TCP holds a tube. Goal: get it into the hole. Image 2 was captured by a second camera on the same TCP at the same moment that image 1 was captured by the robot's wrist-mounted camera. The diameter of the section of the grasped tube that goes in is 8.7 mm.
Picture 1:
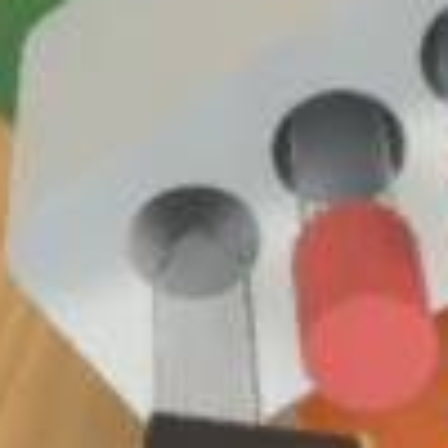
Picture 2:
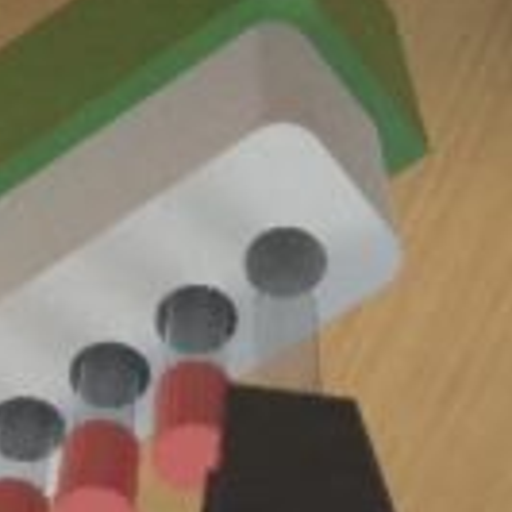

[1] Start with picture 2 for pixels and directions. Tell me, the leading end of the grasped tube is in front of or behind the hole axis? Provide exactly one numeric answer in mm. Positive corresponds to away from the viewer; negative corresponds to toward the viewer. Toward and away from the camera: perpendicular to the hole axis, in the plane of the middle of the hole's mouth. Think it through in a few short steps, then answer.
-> Picture 2: tip at [283, 278], hole at [285, 262]
Picture 1: tip at [198, 238], hole at [194, 242]
Let g be the gap along the axis, d the offset away from picture 2's camera, and s the offset to the right in picture 2
s ≈ -0.5 mm
In picture 2 it looks 2.2 mm out along the axis: 0.52 g + 0.85 d = 2.2
In picture 1 it looks -0.3 mm out along the axis: 0.53 g - 0.85 d + 0.03 s = -0.3
Solving: g = 1.8 mm, d = 1.5 mm
Answer: 1.5
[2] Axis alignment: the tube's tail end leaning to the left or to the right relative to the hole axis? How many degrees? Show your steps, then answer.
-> Tip at [283, 278]
20 mm back along its center line: [287, 358]
If it were straight, that would be at [288, 358]
The difference has a component of 0.8 px to the left
At about 7.5 px/mm, that's 0.8 / 7.5 = 0.1 mm
Its tail end leans asin(0.1 / 20) = 0° that way
Answer: 0°
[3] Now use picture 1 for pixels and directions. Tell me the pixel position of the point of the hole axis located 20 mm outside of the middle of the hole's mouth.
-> [199, 369]
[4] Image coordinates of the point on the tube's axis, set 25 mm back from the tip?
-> [207, 402]
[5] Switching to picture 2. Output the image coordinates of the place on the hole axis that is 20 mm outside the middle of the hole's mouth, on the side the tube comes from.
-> [290, 341]
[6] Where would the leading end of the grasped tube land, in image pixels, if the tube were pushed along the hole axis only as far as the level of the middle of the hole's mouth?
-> [282, 271]
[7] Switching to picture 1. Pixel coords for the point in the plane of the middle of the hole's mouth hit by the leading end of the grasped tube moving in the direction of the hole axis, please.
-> [198, 228]
